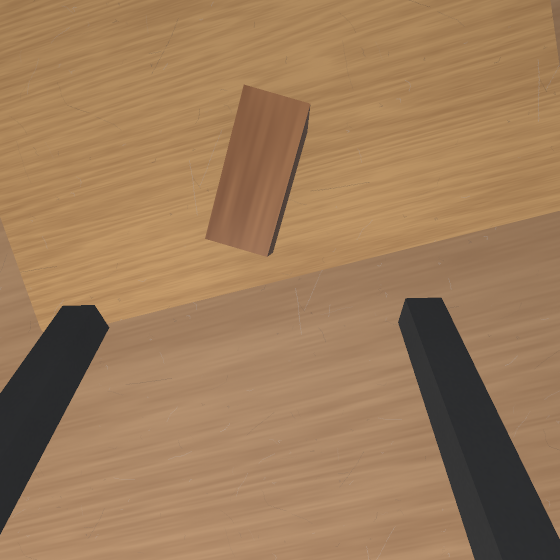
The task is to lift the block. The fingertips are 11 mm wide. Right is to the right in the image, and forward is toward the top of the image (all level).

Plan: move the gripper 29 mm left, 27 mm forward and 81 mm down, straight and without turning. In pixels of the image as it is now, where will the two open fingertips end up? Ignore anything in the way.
(134, 234) and (303, 229)

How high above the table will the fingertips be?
15 mm

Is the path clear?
Yes
